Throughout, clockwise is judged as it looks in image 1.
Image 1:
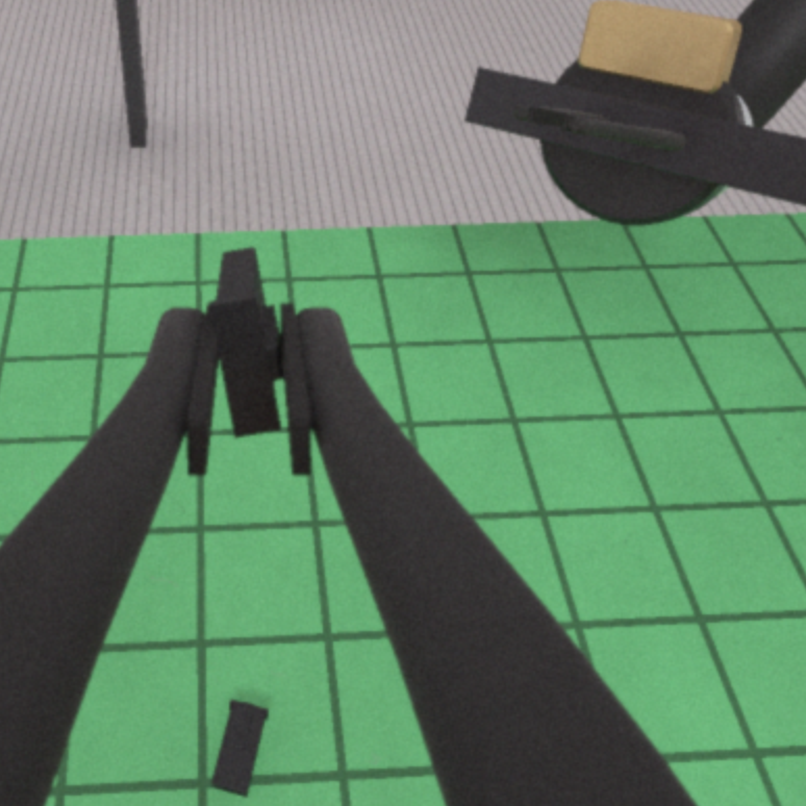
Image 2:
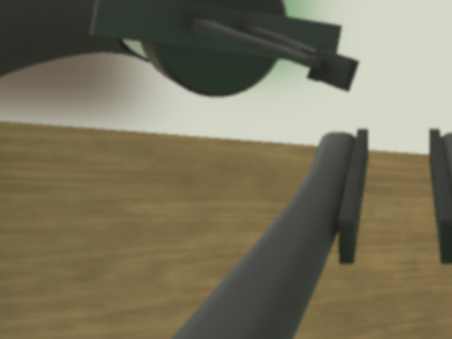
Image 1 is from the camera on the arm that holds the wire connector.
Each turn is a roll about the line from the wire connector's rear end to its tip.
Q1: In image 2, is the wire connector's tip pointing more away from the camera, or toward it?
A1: toward
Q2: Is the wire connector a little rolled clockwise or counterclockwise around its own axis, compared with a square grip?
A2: counterclockwise
